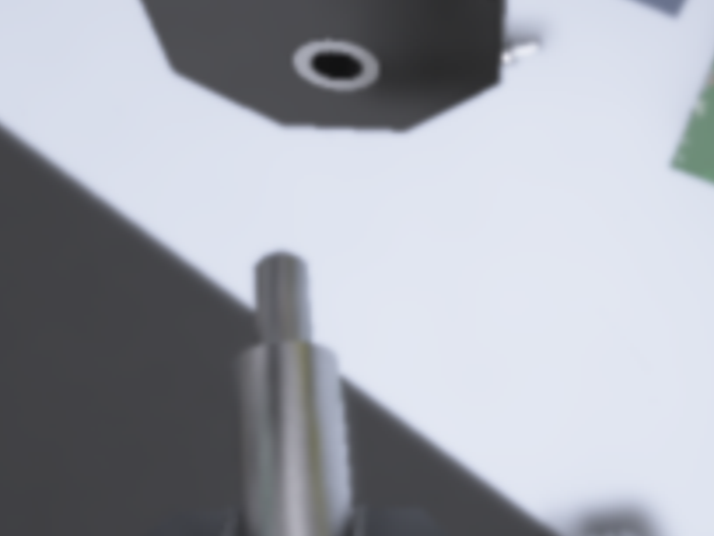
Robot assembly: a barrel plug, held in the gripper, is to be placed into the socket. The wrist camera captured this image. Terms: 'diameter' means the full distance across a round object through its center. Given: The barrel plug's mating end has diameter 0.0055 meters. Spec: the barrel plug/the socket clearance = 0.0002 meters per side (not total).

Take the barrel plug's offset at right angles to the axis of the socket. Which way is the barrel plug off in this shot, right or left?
It's off to the left.
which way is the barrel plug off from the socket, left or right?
left
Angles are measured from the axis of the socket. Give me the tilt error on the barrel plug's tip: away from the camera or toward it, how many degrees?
Away from the camera, 3.8°
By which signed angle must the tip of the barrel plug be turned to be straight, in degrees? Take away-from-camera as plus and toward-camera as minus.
-3.8°
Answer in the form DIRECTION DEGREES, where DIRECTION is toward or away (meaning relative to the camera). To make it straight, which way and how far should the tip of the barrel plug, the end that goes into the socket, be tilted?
toward 3.8
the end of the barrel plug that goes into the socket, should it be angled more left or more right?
right
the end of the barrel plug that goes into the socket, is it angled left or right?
left
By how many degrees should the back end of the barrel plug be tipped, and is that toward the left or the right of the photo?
11.1°, toward the left.
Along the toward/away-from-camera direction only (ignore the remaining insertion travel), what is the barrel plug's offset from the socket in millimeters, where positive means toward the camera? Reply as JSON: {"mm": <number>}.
{"mm": -3.1}
